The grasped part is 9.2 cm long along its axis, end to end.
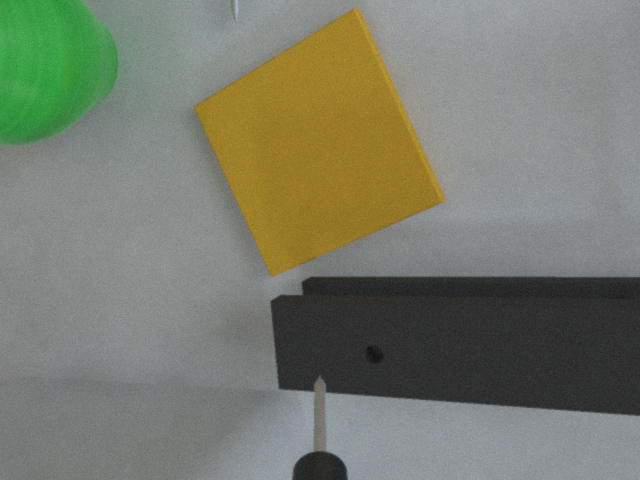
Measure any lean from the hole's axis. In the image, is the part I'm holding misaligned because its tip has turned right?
No

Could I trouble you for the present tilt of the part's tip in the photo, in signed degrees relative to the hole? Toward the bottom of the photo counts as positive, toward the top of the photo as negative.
-8.0°

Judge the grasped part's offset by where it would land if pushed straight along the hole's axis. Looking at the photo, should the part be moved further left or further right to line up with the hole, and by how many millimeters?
Further right, 8 mm

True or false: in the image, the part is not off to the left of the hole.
False
